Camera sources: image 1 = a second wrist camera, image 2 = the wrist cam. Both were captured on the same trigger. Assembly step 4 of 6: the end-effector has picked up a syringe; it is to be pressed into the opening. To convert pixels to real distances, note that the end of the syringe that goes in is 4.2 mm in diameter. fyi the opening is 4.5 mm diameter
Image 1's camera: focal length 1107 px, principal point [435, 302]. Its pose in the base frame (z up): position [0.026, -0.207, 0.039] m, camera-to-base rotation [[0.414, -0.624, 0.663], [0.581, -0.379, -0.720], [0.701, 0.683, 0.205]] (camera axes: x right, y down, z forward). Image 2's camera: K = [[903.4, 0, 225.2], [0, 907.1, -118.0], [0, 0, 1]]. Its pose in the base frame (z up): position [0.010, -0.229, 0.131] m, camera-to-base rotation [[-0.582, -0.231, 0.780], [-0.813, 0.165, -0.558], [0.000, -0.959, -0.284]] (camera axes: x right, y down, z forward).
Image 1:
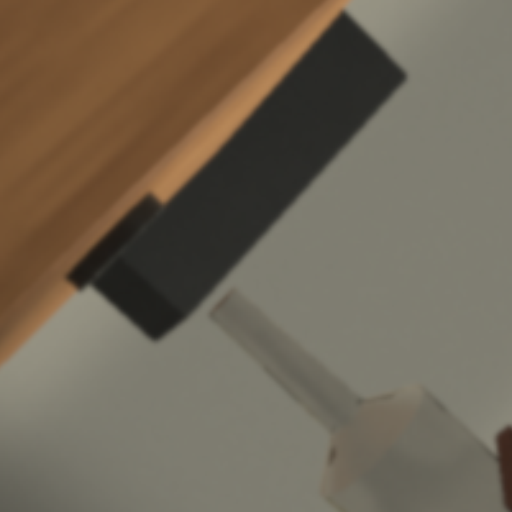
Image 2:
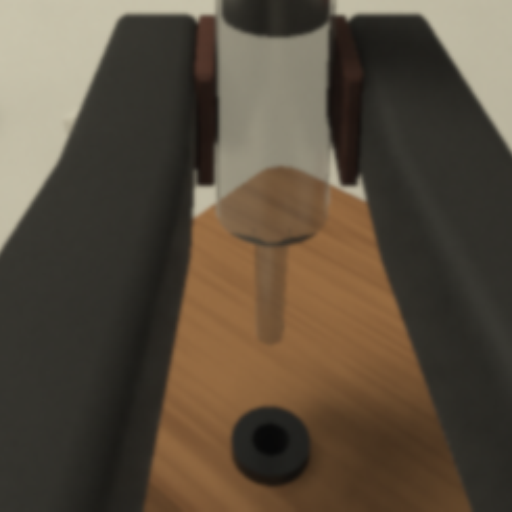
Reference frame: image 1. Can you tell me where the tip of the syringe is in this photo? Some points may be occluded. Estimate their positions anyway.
[222, 301]
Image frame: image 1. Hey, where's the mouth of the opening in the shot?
[123, 248]
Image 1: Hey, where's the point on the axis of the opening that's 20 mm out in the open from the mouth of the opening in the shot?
[308, 417]
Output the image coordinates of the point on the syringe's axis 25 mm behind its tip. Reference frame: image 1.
[426, 490]
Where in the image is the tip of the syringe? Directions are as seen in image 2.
[269, 334]
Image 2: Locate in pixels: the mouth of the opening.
[270, 439]
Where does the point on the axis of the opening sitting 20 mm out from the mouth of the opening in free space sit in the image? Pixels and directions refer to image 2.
[273, 299]
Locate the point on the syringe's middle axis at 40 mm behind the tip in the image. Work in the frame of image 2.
[274, 38]
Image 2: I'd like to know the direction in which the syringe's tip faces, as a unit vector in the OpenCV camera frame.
[0.00, 0.96, 0.28]
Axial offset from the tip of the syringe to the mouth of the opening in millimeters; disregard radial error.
8.8 mm
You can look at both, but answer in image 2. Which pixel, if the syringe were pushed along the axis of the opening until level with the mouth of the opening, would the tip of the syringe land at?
[268, 391]
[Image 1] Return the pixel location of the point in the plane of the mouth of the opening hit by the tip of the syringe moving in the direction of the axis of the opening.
[144, 229]
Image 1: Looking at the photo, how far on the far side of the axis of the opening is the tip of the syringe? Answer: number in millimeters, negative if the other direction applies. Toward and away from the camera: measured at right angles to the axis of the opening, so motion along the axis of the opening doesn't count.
6.5
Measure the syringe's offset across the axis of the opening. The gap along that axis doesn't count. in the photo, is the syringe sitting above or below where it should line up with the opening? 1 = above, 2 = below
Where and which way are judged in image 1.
1
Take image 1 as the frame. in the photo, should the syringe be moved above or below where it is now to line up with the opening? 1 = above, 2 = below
2
